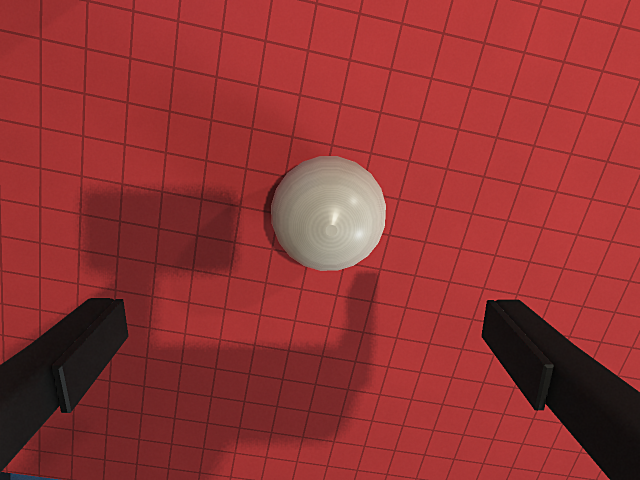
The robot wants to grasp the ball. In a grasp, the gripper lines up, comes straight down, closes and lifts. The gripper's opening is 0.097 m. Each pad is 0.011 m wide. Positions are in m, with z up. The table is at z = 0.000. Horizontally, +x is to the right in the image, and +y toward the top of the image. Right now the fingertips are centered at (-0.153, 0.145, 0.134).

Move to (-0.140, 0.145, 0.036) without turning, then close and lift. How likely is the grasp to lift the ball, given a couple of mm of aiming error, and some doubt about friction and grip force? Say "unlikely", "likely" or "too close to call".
likely

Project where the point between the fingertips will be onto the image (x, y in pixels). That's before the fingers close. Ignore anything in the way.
(334, 220)

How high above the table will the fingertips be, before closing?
0.036 m
